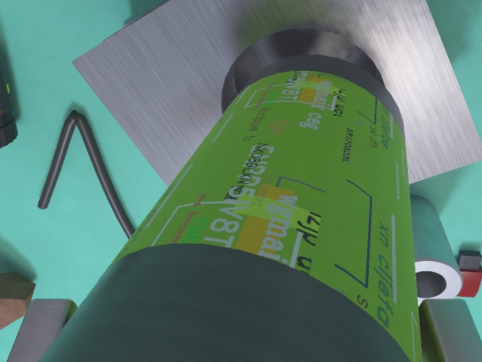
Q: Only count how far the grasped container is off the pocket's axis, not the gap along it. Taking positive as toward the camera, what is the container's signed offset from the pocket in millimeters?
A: -4 mm

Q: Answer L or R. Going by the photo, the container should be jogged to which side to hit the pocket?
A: L

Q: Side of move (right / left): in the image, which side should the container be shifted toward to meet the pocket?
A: Left

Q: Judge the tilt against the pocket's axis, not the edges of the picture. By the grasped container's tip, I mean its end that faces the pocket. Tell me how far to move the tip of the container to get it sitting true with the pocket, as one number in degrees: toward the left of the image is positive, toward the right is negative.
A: 9°

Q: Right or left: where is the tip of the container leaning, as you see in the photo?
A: right
